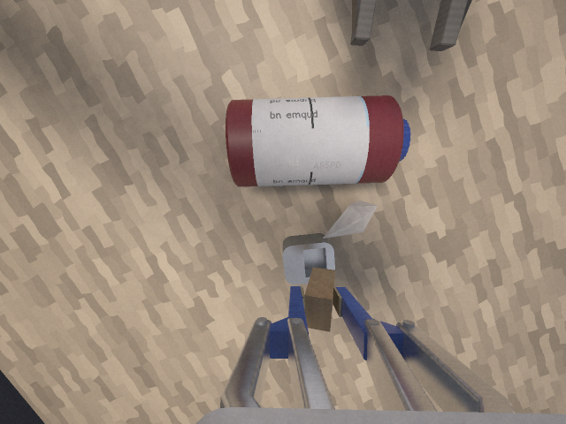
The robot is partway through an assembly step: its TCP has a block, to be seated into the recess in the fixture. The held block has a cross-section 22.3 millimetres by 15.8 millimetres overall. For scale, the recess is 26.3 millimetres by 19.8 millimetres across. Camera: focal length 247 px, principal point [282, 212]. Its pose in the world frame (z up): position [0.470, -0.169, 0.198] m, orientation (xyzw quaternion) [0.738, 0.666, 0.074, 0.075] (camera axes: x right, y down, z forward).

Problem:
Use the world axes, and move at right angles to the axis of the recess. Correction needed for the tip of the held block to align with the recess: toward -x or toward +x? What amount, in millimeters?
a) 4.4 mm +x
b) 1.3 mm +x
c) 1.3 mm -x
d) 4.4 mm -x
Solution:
a

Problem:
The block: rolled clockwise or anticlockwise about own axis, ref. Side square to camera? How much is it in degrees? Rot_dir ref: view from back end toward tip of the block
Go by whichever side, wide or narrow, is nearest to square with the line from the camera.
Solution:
6° anticlockwise

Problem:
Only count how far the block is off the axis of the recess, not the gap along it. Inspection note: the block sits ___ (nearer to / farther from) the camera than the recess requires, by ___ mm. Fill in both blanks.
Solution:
Nearer to, 4.4 mm

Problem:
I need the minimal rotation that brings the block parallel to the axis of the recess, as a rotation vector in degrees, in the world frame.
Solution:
[-15, -2, 0]

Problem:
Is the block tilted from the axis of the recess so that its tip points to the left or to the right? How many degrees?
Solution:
16° right

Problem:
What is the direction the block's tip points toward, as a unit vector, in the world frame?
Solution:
[-0.04, 0.27, -0.96]

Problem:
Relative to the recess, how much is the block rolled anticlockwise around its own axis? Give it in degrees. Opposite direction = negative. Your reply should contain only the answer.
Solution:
-7

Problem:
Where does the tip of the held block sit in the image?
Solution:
[323, 282]

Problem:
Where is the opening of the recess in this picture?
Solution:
[315, 262]

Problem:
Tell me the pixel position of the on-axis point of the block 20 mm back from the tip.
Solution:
[320, 299]

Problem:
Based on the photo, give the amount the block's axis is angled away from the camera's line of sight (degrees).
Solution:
32

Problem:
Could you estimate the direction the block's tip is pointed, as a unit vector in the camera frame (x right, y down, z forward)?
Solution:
[0.25, -0.26, 0.93]

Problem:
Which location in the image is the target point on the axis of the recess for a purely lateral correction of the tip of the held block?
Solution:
[324, 288]

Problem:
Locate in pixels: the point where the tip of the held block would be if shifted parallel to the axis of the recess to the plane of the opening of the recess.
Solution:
[314, 258]
